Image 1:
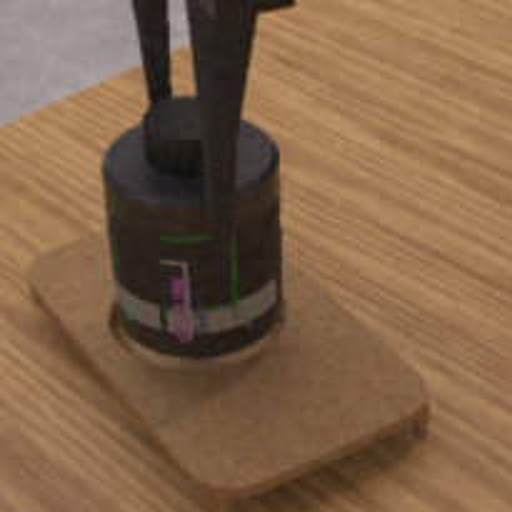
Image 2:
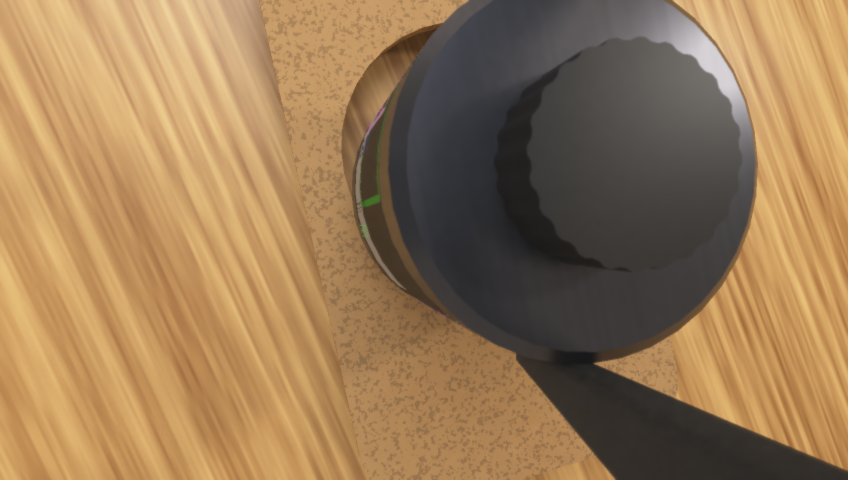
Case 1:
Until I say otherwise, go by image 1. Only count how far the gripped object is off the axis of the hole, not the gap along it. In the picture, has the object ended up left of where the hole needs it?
No

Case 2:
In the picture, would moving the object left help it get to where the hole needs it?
Yes

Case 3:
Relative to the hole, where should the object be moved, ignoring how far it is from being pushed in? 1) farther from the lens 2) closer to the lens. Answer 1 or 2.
1

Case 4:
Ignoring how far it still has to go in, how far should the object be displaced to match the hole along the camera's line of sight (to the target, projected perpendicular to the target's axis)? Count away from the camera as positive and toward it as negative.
+10.8 mm

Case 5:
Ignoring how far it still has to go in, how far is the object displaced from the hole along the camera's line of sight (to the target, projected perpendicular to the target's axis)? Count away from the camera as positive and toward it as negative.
-10.8 mm
